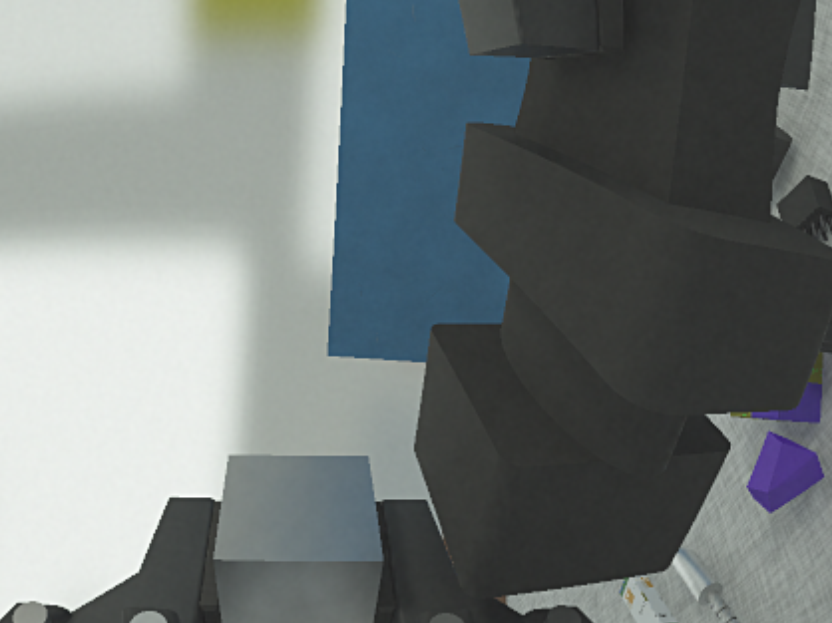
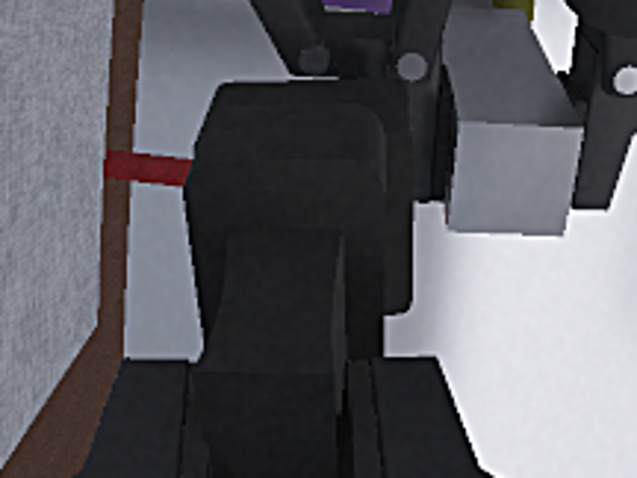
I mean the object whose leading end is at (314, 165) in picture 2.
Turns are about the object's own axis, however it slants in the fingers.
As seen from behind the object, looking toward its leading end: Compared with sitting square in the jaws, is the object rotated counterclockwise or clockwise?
counterclockwise
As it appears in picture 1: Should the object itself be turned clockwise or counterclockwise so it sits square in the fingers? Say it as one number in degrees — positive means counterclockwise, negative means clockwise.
-4
